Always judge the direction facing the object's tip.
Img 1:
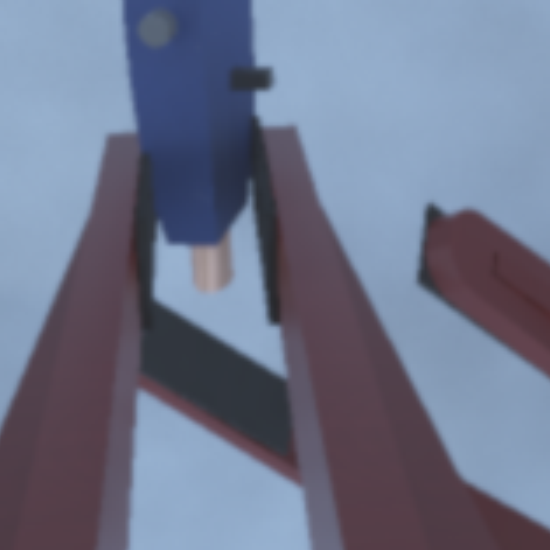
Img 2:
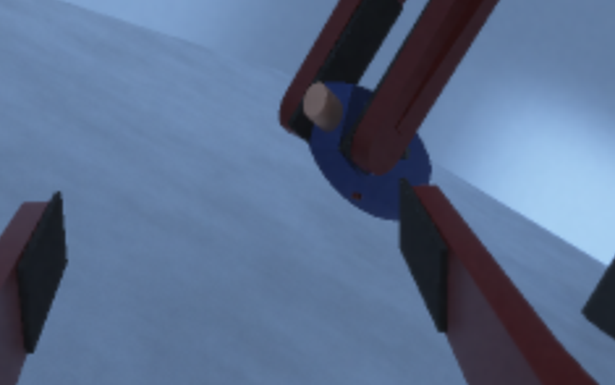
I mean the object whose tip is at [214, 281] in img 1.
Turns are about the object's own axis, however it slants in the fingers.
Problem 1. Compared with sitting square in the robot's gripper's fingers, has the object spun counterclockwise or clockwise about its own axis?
Counterclockwise
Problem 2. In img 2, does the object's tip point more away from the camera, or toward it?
Toward
